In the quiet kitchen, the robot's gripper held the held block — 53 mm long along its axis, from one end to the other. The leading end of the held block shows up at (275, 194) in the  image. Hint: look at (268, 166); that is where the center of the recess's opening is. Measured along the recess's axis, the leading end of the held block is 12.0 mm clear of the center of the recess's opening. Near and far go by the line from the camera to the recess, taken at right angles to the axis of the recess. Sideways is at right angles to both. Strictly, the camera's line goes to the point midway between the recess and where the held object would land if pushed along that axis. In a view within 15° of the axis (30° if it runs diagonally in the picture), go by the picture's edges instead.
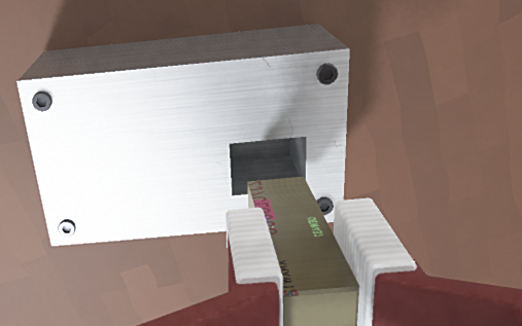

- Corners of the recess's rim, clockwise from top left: (229, 143), (306, 136), (305, 189), (231, 195)
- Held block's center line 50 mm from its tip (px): (316, 303)
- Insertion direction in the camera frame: [0.01, -0.48, 0.88]
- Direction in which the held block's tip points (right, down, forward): [0.00, -0.49, 0.87]
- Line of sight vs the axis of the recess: 23 degrees
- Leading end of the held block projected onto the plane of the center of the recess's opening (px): (269, 176)
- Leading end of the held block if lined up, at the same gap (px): (274, 184)

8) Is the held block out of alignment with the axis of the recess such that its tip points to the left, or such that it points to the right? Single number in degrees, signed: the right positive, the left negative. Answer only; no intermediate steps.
0

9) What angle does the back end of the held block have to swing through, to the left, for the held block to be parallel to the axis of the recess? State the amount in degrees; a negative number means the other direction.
0

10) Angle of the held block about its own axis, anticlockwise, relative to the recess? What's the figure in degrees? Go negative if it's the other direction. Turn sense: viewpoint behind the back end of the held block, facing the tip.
0

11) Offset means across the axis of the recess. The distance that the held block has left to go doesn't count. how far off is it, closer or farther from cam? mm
farther, 3 mm

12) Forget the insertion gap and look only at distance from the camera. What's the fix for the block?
Move it toward the camera.
